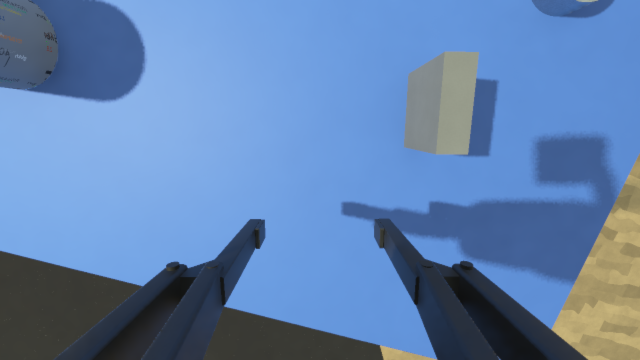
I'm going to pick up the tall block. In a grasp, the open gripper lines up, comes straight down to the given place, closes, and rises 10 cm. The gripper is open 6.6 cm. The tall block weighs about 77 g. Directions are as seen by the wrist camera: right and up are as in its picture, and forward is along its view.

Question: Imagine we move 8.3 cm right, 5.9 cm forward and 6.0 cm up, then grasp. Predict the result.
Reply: It's held firmly, and lifts cleanly.

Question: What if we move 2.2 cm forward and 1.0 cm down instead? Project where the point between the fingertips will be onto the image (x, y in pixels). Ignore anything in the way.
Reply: (319, 237)

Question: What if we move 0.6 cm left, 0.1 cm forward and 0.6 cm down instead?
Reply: (309, 238)
